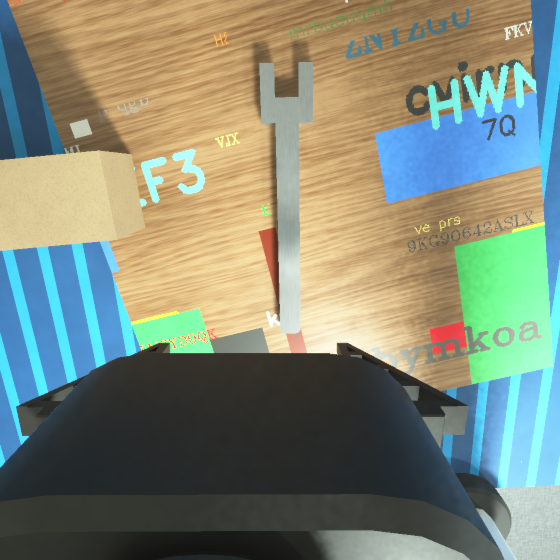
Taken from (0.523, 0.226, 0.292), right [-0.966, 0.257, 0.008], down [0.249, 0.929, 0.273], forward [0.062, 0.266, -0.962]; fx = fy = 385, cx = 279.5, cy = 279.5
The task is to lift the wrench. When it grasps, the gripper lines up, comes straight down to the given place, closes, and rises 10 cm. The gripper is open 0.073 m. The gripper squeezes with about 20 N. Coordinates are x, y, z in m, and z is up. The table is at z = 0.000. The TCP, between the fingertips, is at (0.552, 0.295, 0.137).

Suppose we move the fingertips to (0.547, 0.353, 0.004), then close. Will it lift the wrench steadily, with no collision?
No

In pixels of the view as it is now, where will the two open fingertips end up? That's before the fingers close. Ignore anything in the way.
(244, 336) and (334, 336)
